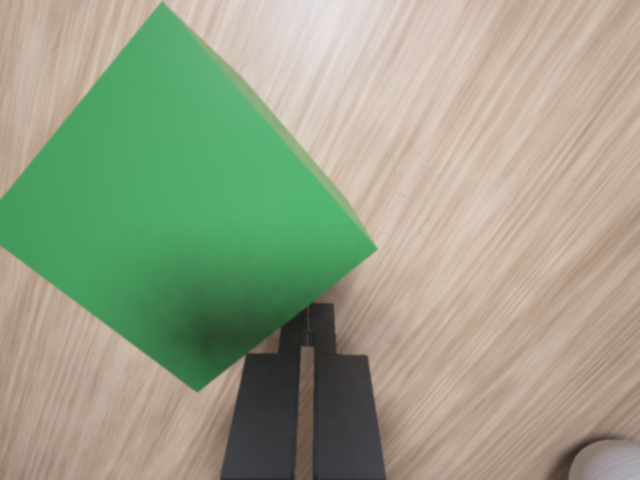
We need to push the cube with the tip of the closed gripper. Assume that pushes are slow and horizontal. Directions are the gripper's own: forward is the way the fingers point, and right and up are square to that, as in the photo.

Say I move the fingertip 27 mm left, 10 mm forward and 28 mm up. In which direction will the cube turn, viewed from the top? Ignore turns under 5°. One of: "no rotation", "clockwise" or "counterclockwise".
clockwise
